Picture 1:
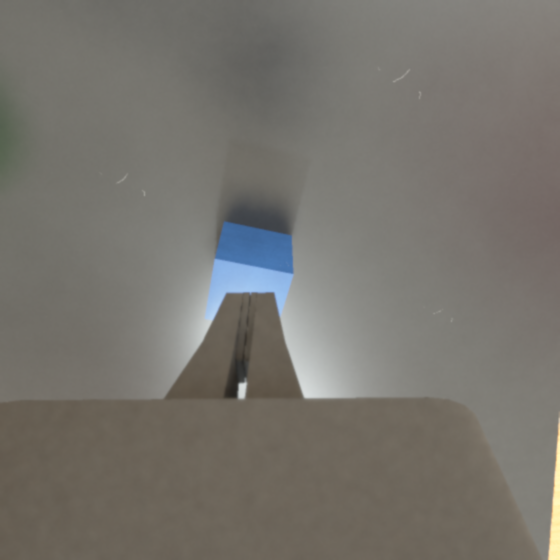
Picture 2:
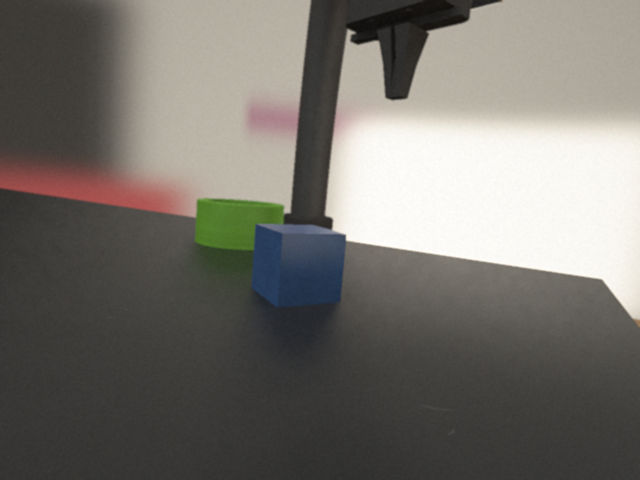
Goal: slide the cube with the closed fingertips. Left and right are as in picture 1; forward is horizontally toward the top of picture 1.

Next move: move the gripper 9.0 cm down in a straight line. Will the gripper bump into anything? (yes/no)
no
